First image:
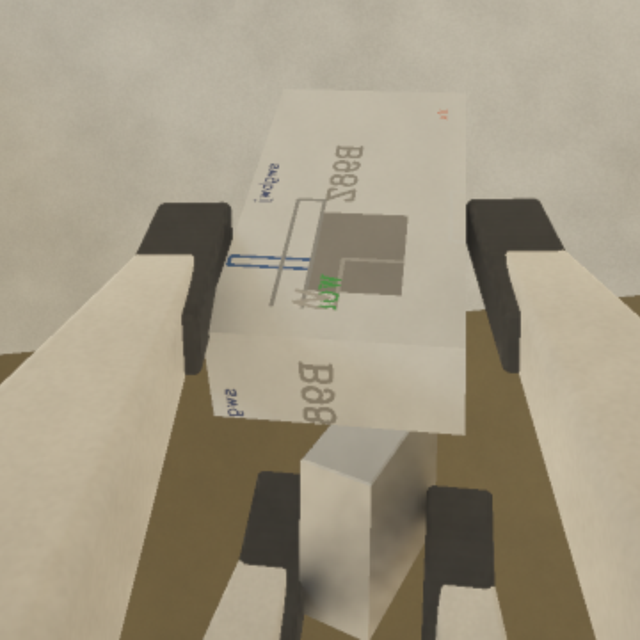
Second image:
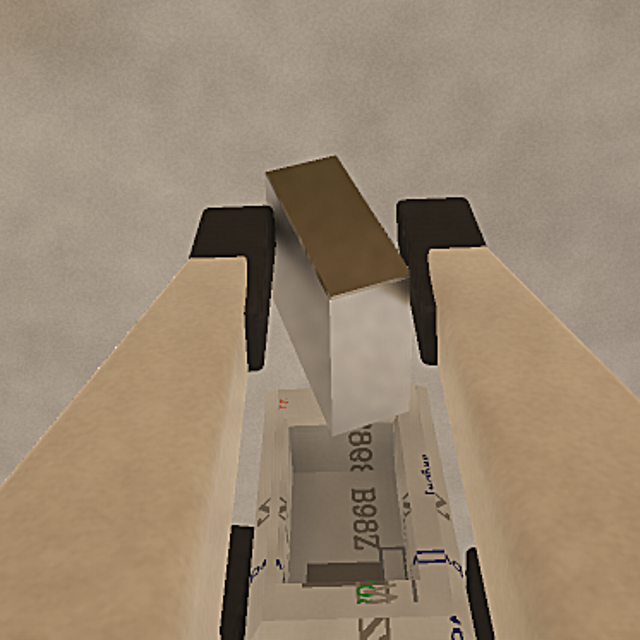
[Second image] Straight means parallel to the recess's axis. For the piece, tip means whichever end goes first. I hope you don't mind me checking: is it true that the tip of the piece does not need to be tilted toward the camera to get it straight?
No

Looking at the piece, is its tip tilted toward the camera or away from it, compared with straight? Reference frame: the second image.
away

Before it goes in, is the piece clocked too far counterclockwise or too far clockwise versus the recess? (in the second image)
counterclockwise

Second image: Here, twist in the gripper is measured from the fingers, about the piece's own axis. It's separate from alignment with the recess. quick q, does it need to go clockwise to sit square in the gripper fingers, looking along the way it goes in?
yes

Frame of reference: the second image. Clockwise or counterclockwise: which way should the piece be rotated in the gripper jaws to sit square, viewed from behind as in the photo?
Clockwise

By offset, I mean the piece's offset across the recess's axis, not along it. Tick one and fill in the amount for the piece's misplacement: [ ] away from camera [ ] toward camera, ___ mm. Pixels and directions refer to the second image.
Toward camera, 1.9 mm
